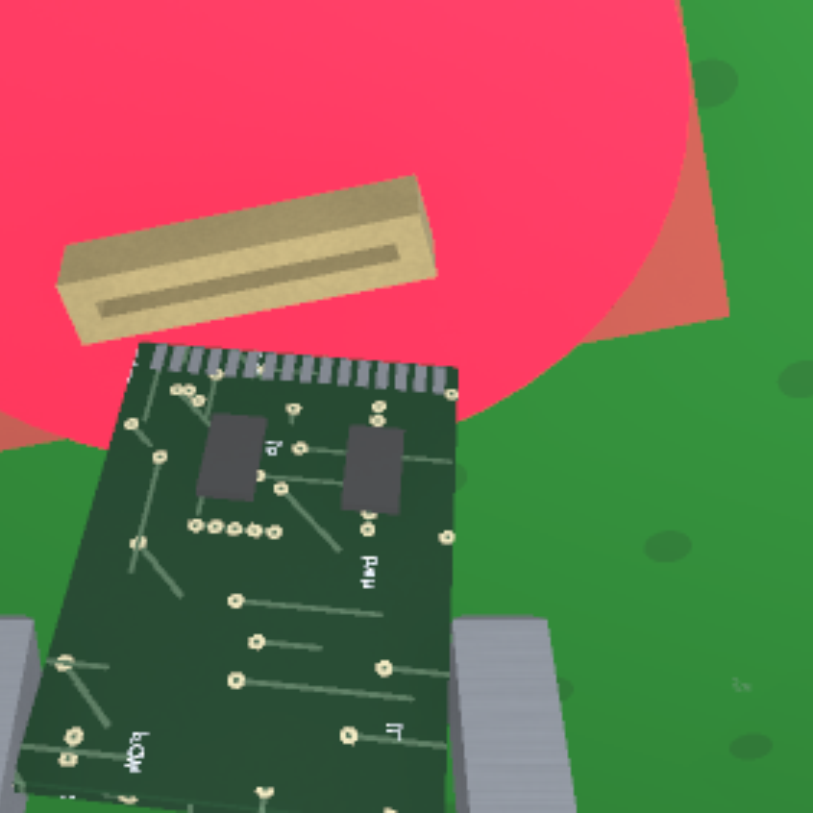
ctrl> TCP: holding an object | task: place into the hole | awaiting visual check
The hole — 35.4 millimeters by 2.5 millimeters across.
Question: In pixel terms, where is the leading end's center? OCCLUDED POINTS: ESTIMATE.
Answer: [297, 358]
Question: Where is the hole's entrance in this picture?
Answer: [245, 281]
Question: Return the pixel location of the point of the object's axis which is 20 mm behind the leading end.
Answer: [272, 513]
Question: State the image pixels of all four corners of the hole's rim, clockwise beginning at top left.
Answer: [94, 302], [395, 243], [400, 260], [101, 318]
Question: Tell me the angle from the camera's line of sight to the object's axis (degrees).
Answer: 47°
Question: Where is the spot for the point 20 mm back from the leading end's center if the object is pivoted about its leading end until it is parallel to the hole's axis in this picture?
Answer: [294, 511]
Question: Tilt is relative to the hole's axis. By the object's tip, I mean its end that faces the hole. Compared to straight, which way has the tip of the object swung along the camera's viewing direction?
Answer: Toward the camera
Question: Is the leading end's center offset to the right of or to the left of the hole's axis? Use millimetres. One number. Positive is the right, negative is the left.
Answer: 6
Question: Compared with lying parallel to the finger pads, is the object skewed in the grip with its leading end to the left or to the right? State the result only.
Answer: right
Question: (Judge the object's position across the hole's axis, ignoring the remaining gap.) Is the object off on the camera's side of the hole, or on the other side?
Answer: the other side
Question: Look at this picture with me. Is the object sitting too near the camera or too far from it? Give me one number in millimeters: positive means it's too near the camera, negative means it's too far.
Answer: -1 mm
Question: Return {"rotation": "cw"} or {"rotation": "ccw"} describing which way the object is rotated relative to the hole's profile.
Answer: {"rotation": "cw"}
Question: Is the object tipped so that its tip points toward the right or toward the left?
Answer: Its tip points toward the right.
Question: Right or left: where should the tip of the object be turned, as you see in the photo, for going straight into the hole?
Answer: left
